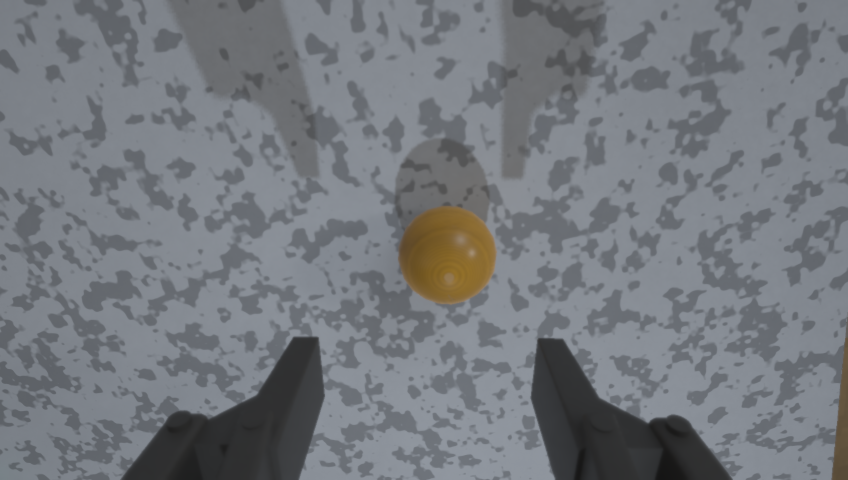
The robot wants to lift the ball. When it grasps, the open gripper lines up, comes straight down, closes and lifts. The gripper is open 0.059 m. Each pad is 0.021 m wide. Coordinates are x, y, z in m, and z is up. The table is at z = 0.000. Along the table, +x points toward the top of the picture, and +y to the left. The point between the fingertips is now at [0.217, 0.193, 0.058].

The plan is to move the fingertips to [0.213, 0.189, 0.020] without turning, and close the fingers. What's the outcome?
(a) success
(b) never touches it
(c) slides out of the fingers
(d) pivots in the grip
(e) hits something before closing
c

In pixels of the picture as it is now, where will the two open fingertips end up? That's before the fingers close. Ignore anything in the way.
[355, 308] and [519, 309]

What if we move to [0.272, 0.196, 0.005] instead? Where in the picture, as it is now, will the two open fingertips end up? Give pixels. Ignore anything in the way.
[333, 137] and [505, 137]

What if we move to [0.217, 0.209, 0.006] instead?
[309, 280] and [462, 281]

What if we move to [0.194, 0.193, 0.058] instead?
[328, 431] and [526, 433]

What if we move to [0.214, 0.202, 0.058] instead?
[289, 377] and [499, 379]

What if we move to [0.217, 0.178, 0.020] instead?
[386, 299] and [551, 300]

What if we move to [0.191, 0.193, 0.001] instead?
[358, 331] and [498, 332]

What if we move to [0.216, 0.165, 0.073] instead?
[421, 410] and [659, 412]
